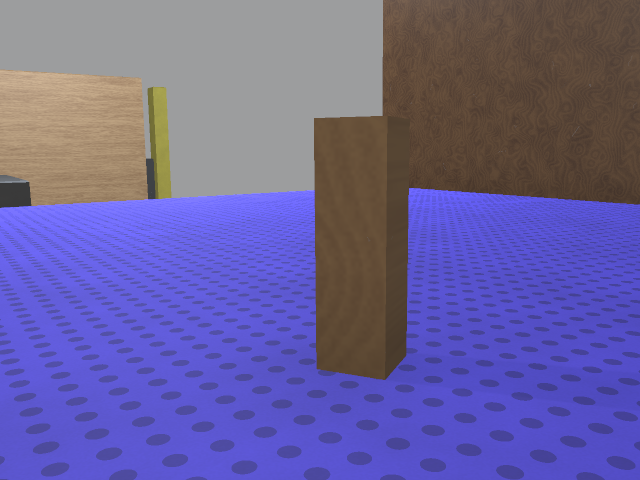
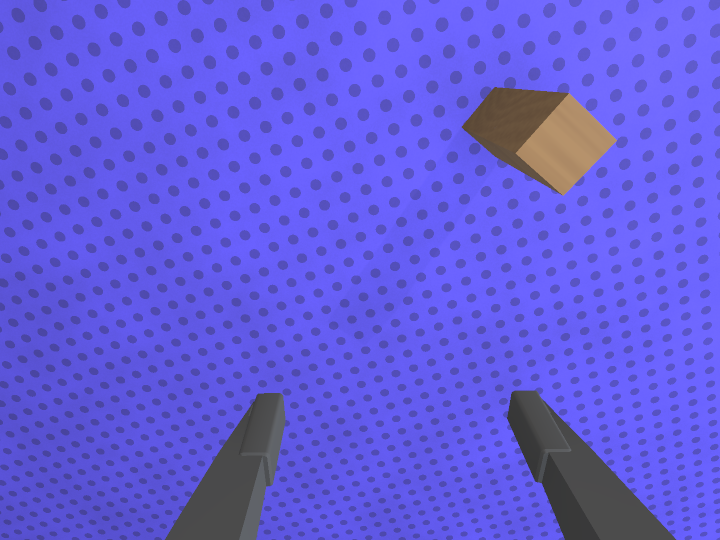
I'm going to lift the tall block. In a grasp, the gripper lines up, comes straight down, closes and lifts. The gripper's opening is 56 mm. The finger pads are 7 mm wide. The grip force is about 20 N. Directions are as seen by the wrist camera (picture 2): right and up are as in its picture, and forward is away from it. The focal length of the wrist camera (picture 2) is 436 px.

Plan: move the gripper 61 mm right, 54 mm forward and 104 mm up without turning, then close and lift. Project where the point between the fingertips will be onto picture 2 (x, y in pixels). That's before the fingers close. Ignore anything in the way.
(547, 82)

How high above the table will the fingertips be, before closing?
55 mm

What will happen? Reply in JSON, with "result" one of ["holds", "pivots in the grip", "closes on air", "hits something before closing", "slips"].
{"result": "slips"}

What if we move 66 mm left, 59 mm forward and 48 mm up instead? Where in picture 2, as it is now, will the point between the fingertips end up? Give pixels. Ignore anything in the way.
(214, 234)

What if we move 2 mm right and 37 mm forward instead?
(394, 371)

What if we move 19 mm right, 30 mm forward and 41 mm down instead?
(447, 506)
